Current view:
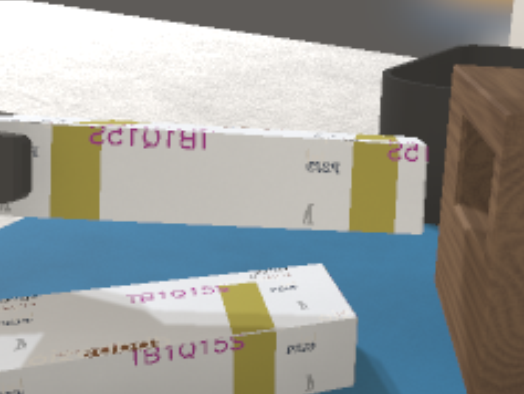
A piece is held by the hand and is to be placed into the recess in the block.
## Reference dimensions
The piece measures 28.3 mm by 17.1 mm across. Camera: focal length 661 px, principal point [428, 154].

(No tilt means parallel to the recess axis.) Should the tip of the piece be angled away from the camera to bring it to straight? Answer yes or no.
yes
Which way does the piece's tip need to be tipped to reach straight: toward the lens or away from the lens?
Away from the lens, by 2.9°.
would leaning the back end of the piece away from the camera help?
no
